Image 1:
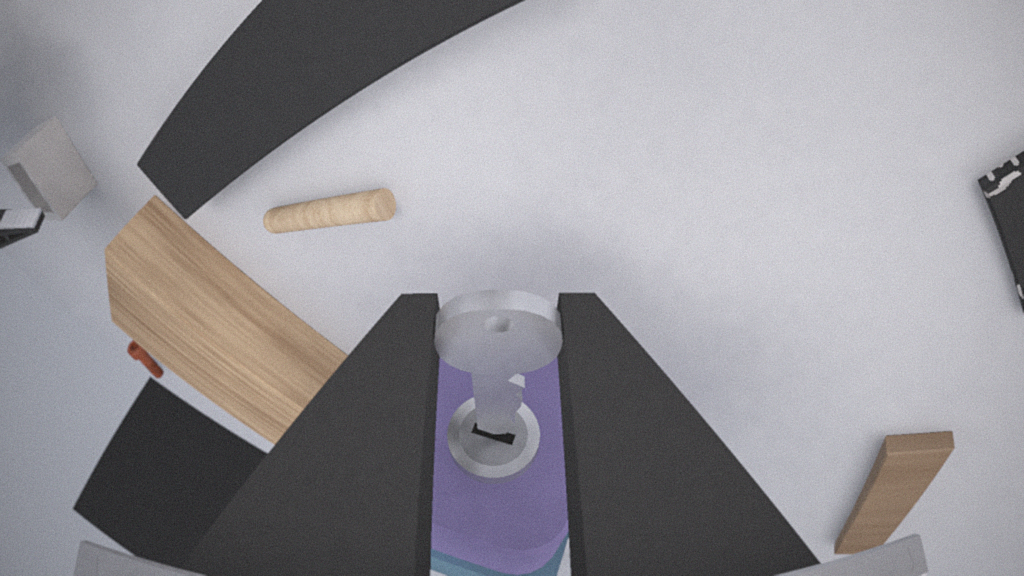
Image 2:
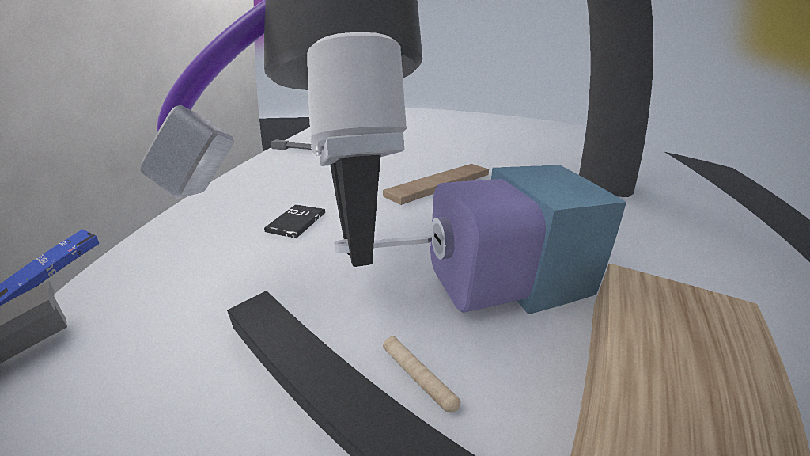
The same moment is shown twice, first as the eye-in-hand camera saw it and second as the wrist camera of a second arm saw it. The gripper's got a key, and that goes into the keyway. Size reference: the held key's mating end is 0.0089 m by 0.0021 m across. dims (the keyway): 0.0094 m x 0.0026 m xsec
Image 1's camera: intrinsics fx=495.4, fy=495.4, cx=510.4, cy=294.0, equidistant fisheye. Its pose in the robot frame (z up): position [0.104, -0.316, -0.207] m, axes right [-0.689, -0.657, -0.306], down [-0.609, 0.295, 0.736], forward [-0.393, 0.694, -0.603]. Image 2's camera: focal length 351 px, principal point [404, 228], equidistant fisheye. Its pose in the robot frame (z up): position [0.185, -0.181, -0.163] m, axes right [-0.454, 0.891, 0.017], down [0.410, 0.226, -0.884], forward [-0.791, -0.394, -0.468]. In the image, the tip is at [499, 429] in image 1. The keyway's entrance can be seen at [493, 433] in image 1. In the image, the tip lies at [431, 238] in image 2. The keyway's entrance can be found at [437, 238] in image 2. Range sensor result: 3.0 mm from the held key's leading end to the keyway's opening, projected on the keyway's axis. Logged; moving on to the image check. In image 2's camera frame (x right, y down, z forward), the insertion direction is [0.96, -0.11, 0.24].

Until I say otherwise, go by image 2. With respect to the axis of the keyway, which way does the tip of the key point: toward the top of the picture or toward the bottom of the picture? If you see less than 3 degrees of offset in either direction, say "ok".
ok
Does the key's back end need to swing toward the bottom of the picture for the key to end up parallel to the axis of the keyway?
Yes
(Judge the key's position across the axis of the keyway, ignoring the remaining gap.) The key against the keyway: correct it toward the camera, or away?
toward the camera
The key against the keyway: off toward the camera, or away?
away
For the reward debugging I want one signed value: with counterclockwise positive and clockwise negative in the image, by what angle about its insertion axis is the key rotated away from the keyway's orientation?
19°
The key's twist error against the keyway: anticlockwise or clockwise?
The twist error is anticlockwise.
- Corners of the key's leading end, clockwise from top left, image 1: [493, 424], [505, 424], [506, 433], [493, 433]
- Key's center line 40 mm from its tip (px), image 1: [498, 325]
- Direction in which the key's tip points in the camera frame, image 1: [-0.01, 0.60, 0.80]
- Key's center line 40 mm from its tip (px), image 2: [347, 245]
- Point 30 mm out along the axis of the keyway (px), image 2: [376, 246]
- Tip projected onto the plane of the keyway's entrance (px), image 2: [436, 237]
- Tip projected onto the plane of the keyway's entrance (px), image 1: [499, 434]
